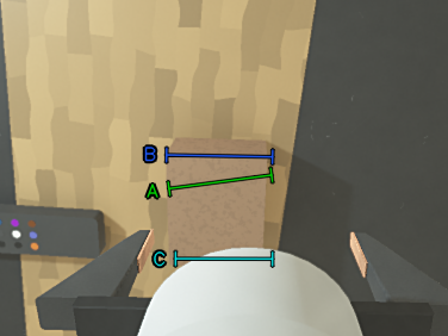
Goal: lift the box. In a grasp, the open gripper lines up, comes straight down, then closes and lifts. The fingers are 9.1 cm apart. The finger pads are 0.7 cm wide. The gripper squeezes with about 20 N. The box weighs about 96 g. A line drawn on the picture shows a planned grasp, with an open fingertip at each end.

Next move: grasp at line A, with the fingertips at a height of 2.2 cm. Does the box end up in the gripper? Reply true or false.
true
